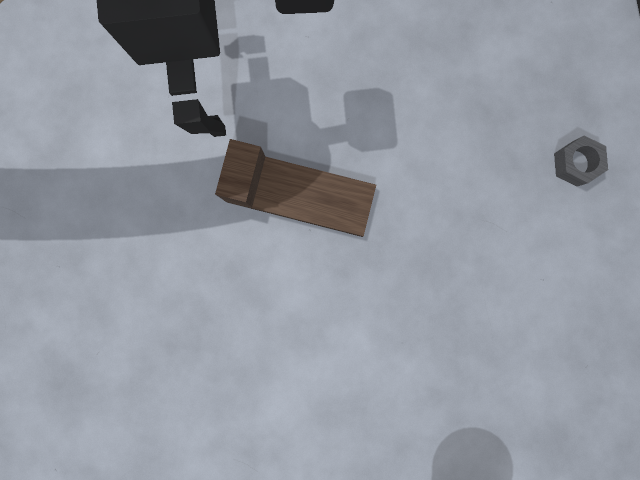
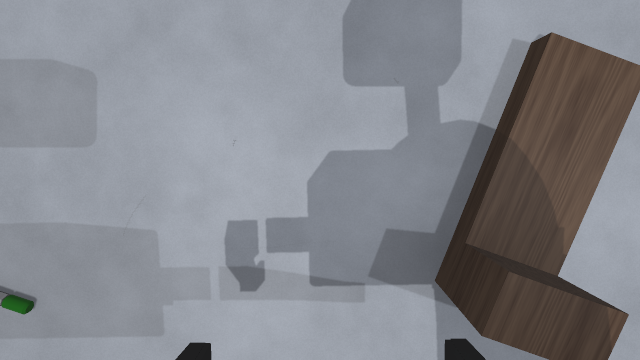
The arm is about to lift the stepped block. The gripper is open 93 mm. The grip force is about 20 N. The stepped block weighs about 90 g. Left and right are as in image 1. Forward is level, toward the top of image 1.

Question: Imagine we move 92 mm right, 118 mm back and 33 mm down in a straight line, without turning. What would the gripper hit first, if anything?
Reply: The stepped block
